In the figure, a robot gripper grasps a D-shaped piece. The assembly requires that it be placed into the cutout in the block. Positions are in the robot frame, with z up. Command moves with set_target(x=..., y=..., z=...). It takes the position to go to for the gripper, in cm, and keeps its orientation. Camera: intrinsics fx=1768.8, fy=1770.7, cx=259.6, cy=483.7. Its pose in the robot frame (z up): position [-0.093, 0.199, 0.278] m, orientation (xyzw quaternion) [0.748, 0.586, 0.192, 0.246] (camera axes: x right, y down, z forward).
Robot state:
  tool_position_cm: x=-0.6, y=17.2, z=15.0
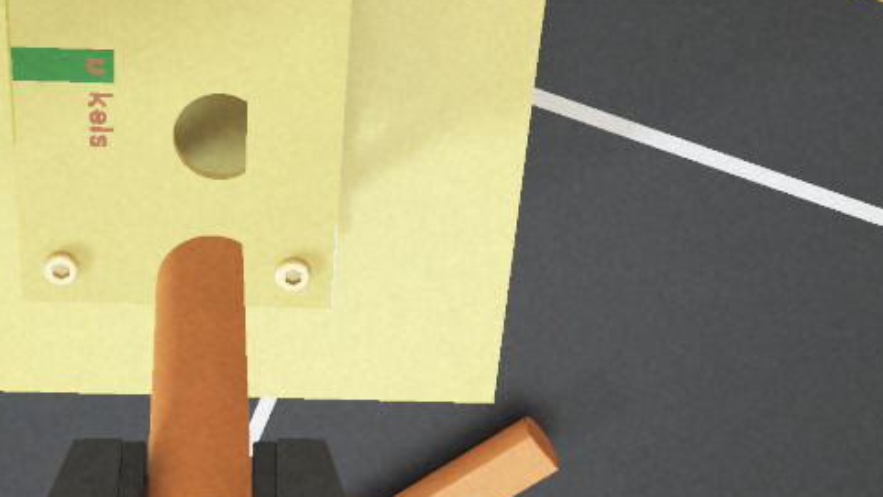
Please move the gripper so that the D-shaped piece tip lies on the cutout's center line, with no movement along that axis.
set_target(x=-0.2, y=17.1, z=15.0)
